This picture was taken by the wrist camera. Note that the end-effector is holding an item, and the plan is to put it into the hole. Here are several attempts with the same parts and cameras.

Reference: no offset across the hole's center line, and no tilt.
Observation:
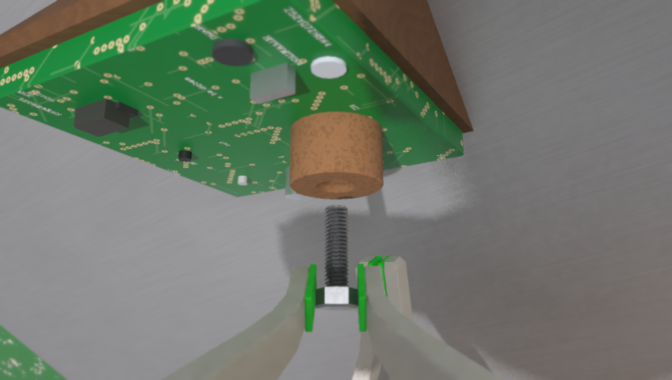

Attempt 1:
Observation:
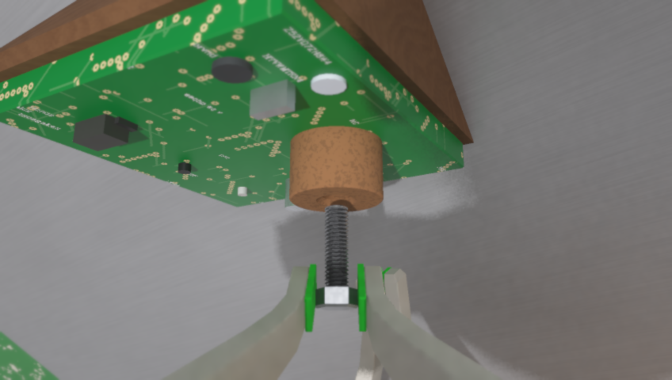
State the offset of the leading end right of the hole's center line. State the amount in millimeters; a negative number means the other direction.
0.0
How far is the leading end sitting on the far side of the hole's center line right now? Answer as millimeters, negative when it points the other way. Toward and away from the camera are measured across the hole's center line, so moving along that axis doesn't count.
-0.6
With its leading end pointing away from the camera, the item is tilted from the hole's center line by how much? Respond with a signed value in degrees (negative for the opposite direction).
0
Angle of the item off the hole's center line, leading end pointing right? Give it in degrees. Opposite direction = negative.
0
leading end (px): (336, 207)
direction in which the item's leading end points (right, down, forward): [0.00, -0.96, 0.29]
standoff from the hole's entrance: 2.1 mm

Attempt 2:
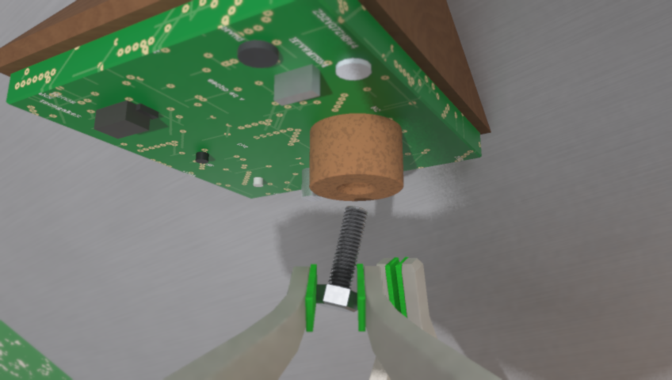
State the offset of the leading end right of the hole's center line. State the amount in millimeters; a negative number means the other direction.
0.0
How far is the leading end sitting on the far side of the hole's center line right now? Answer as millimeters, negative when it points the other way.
0.3
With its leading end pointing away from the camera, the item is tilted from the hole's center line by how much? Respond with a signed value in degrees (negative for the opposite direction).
0
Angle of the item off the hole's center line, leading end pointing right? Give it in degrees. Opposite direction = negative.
13
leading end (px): (356, 209)
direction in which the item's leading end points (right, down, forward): [0.22, -0.94, 0.27]
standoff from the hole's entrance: 5.3 mm

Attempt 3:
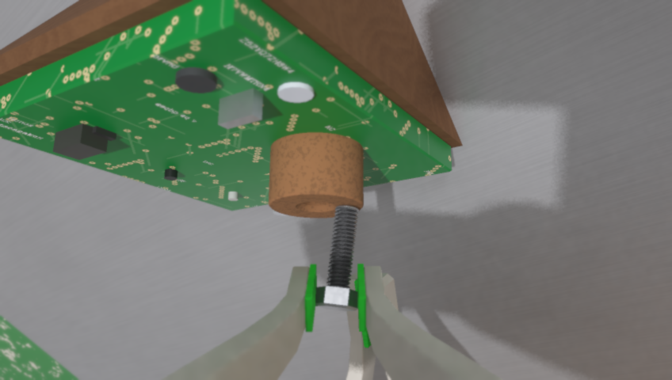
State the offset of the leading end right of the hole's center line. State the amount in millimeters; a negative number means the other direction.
7.7
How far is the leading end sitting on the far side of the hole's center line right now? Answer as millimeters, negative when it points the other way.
-0.6
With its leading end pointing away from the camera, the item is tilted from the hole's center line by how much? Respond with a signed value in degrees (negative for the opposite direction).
-1
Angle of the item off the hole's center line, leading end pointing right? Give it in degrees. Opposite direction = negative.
6
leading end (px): (347, 208)
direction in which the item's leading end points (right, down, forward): [0.12, -0.95, 0.28]
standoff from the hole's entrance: 0.5 mm

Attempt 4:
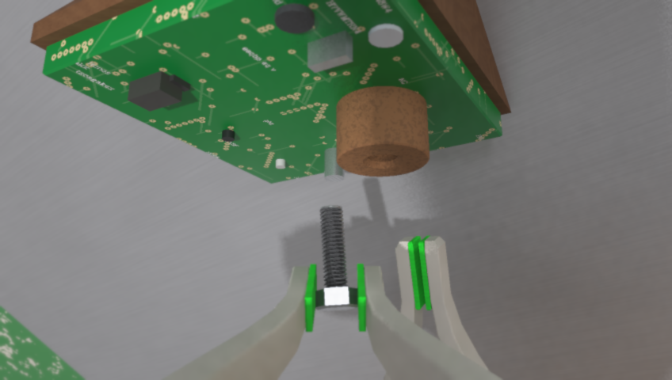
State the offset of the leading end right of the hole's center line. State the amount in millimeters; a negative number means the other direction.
-13.1
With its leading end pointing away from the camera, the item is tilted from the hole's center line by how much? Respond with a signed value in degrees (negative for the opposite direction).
-3
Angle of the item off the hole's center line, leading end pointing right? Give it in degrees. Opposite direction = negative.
-3
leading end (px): (331, 208)
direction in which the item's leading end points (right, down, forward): [-0.06, -0.96, 0.28]
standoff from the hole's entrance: 12.4 mm

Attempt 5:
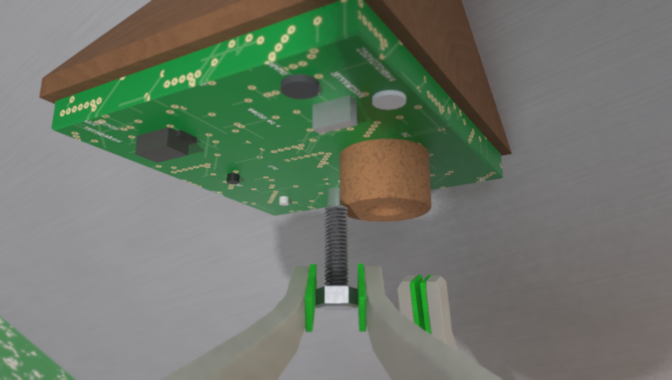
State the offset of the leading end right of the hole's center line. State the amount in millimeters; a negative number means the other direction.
-12.5
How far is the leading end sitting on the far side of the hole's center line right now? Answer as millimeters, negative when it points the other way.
-6.8
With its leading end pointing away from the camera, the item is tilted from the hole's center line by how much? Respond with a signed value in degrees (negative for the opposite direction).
0
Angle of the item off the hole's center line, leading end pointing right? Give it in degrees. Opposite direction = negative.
0
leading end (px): (336, 207)
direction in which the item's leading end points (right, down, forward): [-0.01, -0.95, 0.31]
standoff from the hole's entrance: 1.1 mm

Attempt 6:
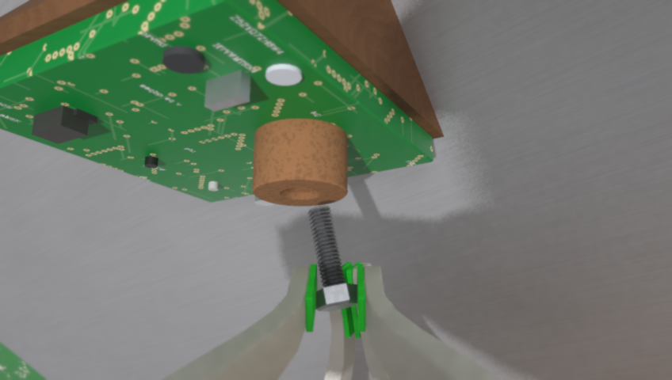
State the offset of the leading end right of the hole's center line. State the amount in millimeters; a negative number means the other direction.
4.7
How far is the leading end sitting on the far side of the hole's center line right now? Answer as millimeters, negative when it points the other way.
1.3
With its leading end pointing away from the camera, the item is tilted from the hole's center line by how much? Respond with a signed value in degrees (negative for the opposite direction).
2
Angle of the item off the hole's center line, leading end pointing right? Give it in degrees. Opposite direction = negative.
-11
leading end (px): (318, 209)
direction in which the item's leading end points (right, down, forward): [-0.20, -0.93, 0.31]
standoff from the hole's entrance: 3.6 mm

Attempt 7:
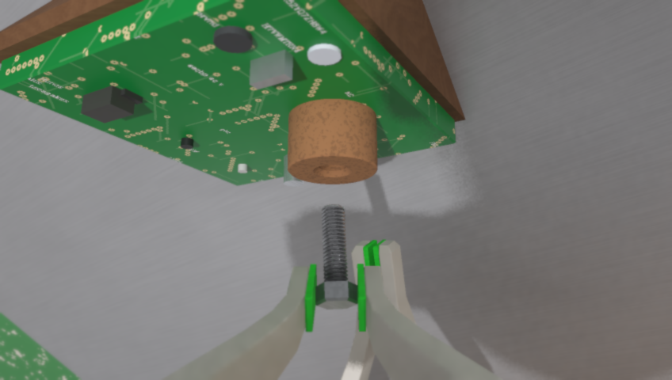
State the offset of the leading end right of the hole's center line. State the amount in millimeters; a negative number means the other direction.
0.1
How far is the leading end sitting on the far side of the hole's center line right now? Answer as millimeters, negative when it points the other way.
-2.7
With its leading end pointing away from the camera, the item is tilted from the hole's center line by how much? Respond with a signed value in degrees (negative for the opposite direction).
7
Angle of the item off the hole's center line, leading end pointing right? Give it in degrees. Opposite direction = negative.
-2
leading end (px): (333, 208)
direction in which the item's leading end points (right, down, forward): [-0.04, -0.91, 0.41]
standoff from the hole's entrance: 10.9 mm
